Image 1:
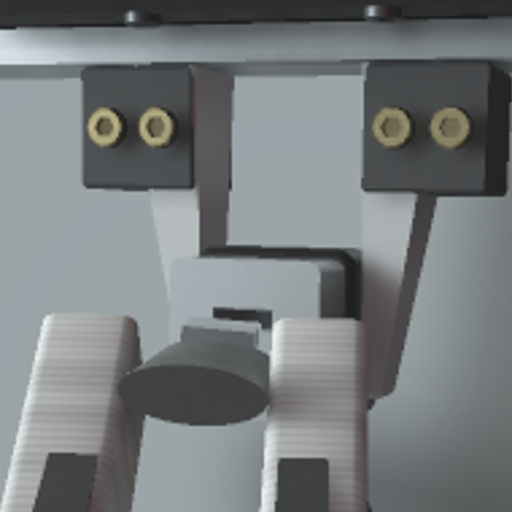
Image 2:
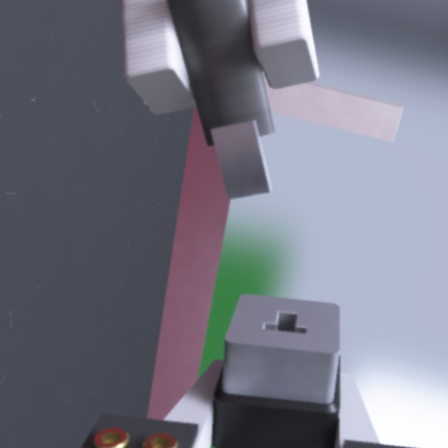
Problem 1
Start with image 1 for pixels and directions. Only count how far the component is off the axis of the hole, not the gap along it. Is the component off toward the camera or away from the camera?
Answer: toward the camera
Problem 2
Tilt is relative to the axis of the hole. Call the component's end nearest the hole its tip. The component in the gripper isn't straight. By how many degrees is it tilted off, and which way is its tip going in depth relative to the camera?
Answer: 17.1°, tip away from the camera
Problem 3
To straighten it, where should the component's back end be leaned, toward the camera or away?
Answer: It should be leaned away from the camera.
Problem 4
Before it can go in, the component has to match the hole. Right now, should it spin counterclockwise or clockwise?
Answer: counterclockwise
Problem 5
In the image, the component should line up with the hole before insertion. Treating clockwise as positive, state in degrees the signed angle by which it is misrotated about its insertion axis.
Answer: +4.3°
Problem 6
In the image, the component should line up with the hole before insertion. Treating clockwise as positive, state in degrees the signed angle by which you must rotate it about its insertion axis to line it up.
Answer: -4.3°
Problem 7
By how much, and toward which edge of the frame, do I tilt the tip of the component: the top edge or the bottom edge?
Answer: 4.9° toward the bottom edge
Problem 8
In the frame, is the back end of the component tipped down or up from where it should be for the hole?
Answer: down
